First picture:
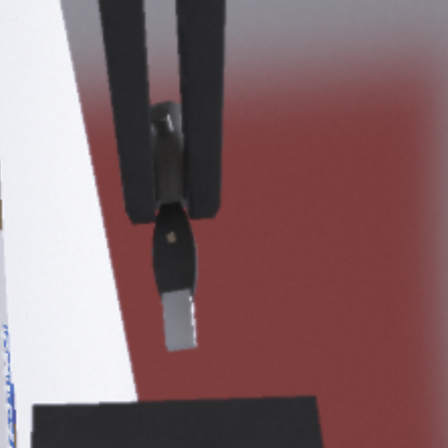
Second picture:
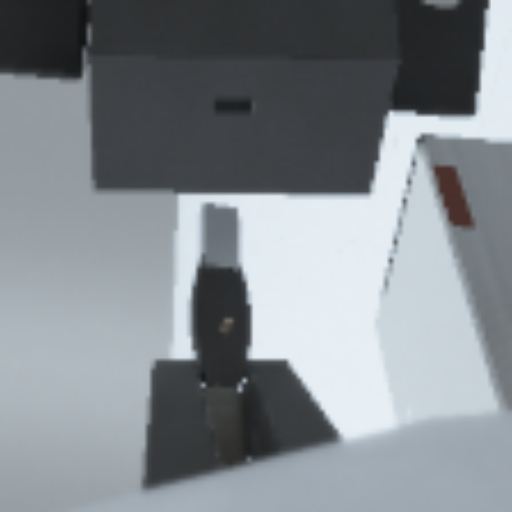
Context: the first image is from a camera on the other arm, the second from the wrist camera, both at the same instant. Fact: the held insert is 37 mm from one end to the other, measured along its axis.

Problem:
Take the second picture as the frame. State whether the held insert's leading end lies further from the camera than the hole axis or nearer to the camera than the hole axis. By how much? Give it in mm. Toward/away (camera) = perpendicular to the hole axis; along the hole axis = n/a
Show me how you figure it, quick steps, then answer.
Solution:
The second picture: tip at (218, 209), hole at (233, 106)
The first picture: tip at (181, 346), hole at (175, 428)
Let g be the gap along the axis, d the offset away from the second picture's camera, and s the offset to the right in the second picture
s ≈ -1.5 mm
In the second picture it looks 10.3 mm out along the axis: 0.79 g + 0.61 d = 10.3
In the first picture it looks 10.2 mm out along the axis: 0.91 g - 0.4 d + 0.05 s = 10.2
Solving: g = 11.9 mm, d = 1.4 mm
Answer: 1.4 mm further
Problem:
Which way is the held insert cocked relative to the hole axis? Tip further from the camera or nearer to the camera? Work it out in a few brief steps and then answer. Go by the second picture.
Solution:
Tip at (218, 209)
20 mm back along its center line: (221, 380)
If it were straight, that would be at (219, 387)
The difference has a component of 5.7 px nearer to the camera
At about 5.03 px/mm, that's 5.7 / 5.03 = 1.1 mm
Its back end leans asin(1.1 / 20) = 3° that way, so its tip points further from the camera
Answer: further
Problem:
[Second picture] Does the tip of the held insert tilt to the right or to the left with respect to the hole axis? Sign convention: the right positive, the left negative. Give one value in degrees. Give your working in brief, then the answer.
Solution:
Tip at (218, 209)
20 mm back along its center line: (221, 380)
If it were straight, that would be at (219, 387)
The difference has a component of 2.4 px to the right
At about 10.66 px/mm, that's 2.4 / 10.66 = 0.2 mm
Its back end leans asin(0.2 / 20) = 1° that way, so its tip points to the left
Answer: -1
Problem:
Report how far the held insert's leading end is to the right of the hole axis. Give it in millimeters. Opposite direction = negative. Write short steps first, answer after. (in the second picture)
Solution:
Tip at (218, 209), hole at (233, 106)
Gap along the axis ≈ 11.9 mm
Pushed straight in, it lands at (218, 114)
Its miss has a component of 14.5 px to the left
Scale that way ≈ 9.59 px/mm
Offset = 14.5 / 9.59 = 1.5 mm
Answer: -1.5
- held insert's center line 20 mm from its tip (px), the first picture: (171, 214)
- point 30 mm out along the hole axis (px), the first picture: (162, 224)
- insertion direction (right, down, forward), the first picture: [0.03, 0.89, -0.46]
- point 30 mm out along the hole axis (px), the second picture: (235, 361)
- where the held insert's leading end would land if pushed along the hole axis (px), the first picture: (187, 433)
